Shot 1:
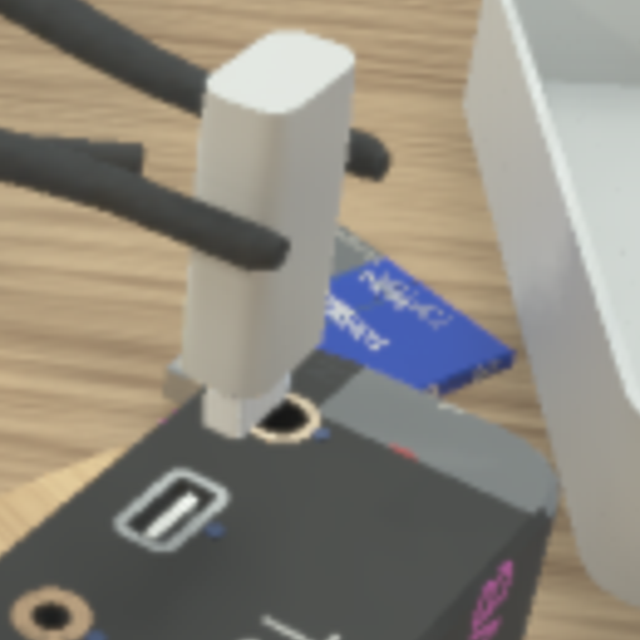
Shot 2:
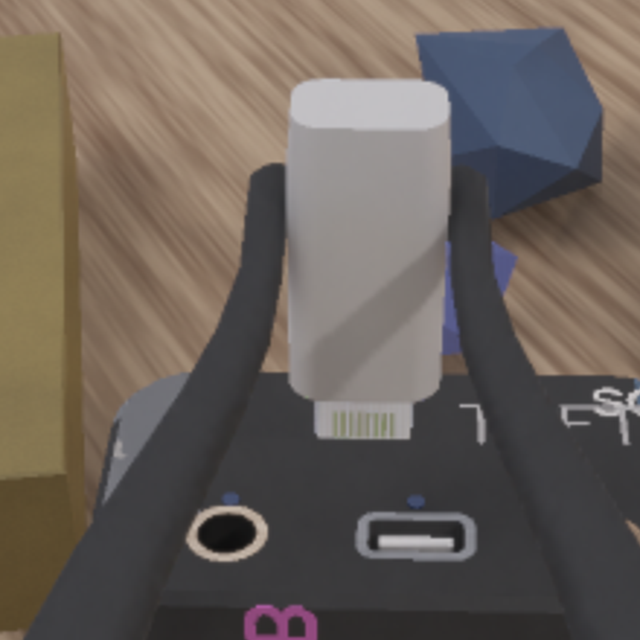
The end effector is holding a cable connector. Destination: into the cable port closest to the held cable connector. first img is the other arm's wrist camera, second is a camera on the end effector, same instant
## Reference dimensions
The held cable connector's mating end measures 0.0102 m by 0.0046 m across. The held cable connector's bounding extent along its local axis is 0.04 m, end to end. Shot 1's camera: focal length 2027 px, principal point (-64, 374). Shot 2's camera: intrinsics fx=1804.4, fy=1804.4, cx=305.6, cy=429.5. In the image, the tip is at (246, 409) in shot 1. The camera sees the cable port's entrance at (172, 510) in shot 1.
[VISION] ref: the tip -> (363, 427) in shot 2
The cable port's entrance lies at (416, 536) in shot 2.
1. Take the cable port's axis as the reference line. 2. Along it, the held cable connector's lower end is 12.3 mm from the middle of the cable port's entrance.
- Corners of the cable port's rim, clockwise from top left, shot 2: (368, 519), (464, 521), (465, 553), (366, 551)
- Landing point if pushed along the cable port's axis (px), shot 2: (364, 510)
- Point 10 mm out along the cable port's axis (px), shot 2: (417, 468)
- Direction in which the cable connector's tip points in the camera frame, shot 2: [0.01, 0.77, 0.64]
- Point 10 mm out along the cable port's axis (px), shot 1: (179, 437)

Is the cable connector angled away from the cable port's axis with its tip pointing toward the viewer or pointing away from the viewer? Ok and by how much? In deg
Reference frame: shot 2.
0°
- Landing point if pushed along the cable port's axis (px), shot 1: (234, 499)
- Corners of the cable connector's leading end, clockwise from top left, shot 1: (200, 425), (253, 377), (290, 393), (238, 442)
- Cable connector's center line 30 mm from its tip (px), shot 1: (272, 163)

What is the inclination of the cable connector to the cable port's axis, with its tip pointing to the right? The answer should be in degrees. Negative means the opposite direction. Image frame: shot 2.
-1

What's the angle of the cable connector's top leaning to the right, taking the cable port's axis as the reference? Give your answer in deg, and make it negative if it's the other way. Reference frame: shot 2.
1

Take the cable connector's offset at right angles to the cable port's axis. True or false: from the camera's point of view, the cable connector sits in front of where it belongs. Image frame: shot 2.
False

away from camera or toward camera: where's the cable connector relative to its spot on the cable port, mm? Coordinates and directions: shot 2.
away from camera, 4 mm

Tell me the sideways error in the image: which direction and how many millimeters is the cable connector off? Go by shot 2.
Left, 6 mm

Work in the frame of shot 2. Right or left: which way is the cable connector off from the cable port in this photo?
It's off to the left.
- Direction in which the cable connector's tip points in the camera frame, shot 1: [0.01, 0.79, 0.61]
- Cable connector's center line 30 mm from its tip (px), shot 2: (367, 193)
